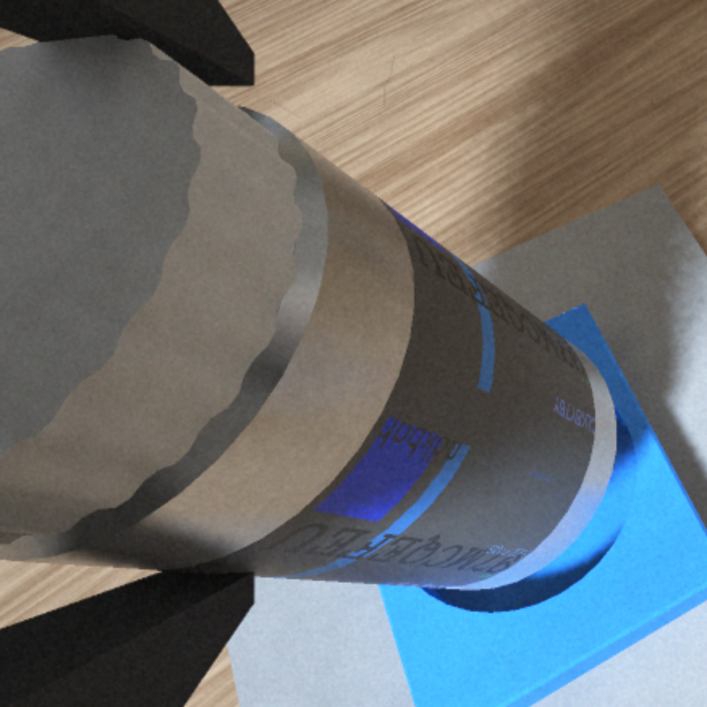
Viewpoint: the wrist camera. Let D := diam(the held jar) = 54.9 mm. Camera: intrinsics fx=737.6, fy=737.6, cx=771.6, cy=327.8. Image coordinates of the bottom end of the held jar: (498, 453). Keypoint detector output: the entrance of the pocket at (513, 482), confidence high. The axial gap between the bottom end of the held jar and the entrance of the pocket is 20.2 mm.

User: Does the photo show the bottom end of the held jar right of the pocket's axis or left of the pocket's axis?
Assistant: Right
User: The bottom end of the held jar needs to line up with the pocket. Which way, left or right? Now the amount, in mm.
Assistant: Left, 3.3 mm
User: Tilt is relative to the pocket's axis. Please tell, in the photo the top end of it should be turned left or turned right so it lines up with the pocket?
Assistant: right
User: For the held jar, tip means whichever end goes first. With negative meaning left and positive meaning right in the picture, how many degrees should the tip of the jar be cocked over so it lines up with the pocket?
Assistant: -11°
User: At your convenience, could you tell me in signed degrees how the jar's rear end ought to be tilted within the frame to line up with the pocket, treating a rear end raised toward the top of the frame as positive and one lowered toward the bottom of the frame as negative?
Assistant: +8°
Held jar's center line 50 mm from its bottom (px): (319, 384)
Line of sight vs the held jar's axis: 34°
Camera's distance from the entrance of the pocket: 18.8 cm
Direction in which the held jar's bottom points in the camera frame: [0.20, 0.36, 0.91]
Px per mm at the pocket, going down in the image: 4.2
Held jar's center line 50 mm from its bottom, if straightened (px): (389, 340)
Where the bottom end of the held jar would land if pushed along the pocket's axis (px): (527, 482)
